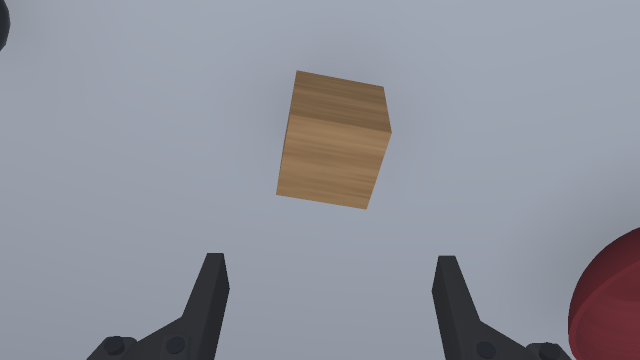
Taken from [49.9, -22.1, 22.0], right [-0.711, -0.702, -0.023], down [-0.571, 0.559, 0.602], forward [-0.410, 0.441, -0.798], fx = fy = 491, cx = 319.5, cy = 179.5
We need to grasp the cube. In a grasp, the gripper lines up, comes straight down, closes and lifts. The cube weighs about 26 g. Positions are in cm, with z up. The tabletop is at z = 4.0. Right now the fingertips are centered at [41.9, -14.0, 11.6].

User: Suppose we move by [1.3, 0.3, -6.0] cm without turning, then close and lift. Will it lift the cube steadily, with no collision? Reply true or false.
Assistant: true
